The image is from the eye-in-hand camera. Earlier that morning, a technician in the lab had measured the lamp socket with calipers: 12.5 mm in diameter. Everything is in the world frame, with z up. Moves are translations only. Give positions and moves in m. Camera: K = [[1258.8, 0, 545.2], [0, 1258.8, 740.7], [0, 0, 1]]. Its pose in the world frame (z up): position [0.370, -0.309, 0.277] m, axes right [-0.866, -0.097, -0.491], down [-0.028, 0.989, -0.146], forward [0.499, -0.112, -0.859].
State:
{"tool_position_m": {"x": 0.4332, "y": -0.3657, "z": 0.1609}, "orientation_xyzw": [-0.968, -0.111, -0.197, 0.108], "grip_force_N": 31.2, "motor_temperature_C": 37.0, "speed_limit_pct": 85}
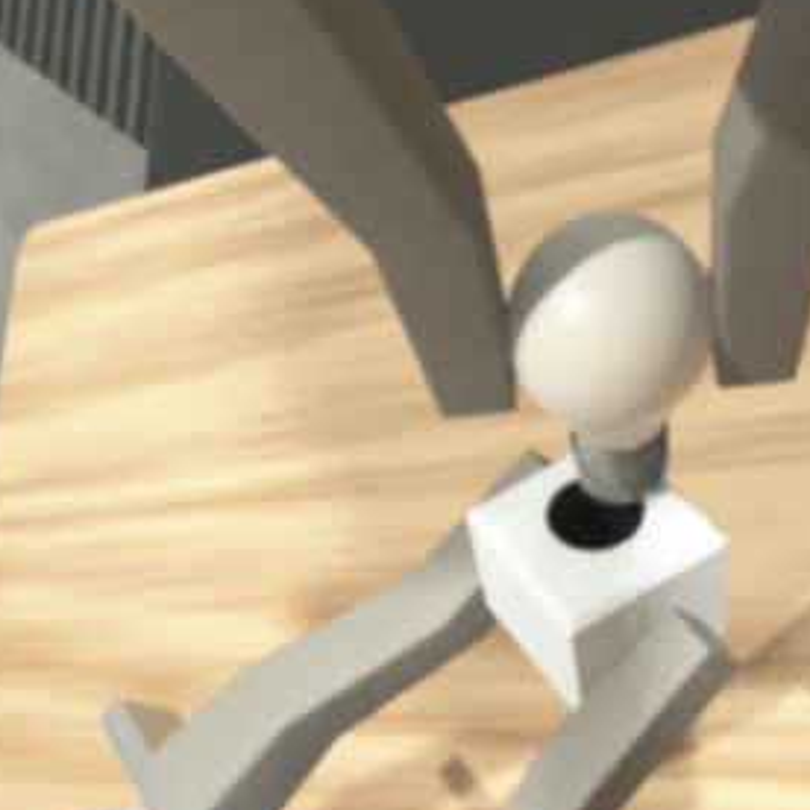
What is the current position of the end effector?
{"x": 0.4332, "y": -0.3657, "z": 0.1609}
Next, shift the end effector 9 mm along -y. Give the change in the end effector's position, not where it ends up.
{"x": 0.0000, "y": -0.0090, "z": 0.0000}
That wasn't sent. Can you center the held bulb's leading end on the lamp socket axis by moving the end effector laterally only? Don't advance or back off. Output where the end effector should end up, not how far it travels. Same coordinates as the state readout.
{"x": 0.4346, "y": -0.3593, "z": 0.1644}
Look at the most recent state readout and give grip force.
31.2 N
